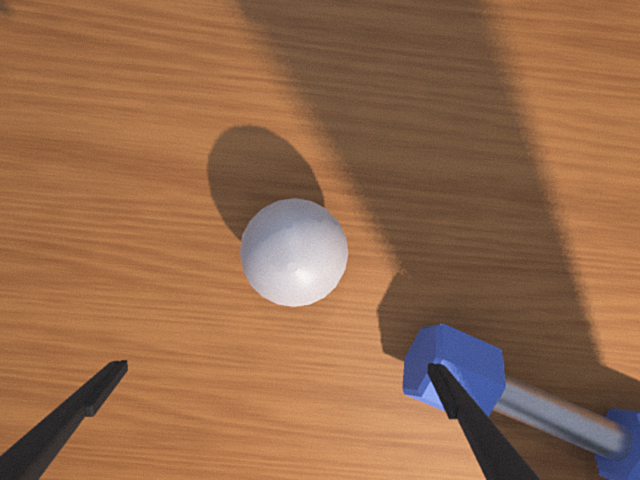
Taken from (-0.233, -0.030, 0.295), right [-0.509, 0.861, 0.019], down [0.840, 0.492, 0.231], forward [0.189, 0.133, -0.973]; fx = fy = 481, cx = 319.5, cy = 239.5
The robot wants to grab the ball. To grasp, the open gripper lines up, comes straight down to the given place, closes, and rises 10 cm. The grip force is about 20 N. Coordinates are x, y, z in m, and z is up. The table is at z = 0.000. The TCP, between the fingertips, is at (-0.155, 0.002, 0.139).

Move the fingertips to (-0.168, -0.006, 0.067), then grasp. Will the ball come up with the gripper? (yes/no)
no

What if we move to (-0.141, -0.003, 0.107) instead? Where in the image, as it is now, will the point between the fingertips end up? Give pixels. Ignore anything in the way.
(257, 351)

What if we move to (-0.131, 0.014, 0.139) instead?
(274, 434)

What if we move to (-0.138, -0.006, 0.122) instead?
(242, 370)

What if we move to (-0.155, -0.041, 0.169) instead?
(139, 348)
